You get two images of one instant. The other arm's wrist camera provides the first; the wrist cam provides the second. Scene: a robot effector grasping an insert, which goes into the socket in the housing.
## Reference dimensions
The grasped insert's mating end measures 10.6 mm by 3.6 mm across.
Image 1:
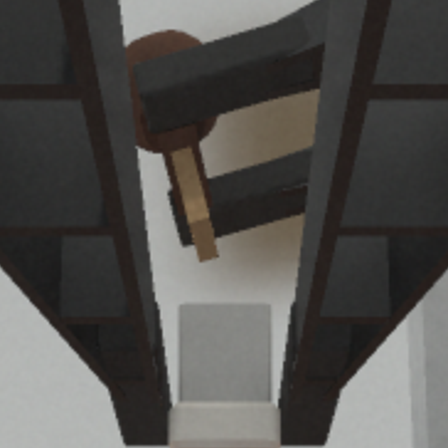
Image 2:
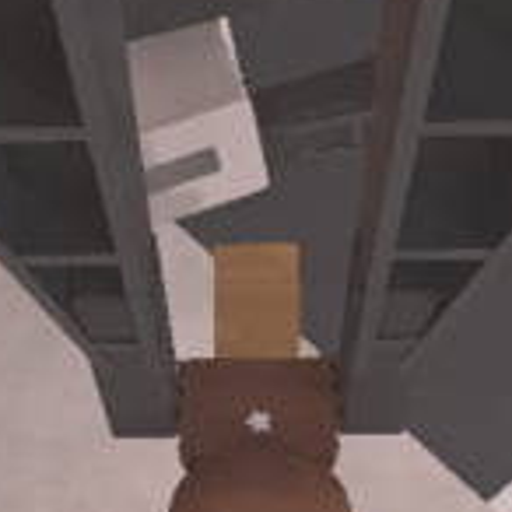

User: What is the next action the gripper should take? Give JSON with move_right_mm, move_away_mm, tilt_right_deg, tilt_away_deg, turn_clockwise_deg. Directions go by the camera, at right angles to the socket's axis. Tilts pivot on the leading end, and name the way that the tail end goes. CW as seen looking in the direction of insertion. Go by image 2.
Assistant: {"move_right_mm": -6.1, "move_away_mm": -3.9, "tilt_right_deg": 18, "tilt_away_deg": -12, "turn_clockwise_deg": -7}
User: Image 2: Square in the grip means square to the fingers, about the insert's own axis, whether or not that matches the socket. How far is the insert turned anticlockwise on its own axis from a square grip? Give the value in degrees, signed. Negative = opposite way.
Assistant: 0.0
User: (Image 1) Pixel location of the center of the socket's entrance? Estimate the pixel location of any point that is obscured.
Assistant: (224, 327)
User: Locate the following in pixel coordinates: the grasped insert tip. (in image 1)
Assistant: (204, 240)
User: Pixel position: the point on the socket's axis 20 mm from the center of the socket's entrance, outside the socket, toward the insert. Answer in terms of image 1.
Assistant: (224, 218)
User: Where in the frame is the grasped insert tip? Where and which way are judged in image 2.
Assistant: (255, 250)
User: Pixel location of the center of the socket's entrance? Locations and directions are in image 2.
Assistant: (175, 172)
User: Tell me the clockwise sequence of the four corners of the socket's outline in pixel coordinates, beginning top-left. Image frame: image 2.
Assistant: (128, 175), (215, 145), (222, 170), (137, 200)
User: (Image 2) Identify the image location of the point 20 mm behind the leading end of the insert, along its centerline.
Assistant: (258, 401)
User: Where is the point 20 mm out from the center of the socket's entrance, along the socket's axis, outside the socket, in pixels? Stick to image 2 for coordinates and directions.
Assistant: (217, 290)
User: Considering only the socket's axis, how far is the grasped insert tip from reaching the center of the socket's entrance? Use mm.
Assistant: 13.1 mm
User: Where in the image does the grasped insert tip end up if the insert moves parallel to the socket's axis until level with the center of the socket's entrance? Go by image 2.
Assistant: (227, 176)
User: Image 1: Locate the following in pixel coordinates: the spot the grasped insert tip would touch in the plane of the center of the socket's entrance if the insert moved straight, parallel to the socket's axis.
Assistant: (204, 314)
